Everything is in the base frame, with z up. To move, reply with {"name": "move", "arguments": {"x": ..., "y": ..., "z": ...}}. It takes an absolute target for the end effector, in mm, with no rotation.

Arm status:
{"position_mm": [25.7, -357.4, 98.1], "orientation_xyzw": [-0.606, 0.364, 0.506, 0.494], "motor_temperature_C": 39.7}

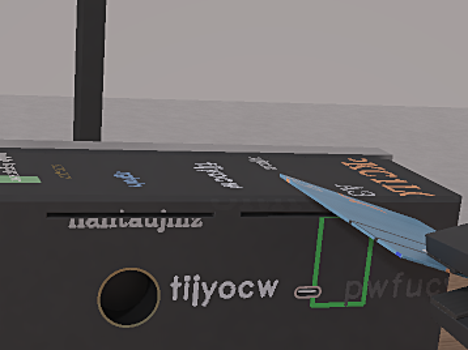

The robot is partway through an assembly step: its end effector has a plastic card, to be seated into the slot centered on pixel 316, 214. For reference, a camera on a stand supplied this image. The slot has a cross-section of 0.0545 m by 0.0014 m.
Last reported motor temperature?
39.7 C
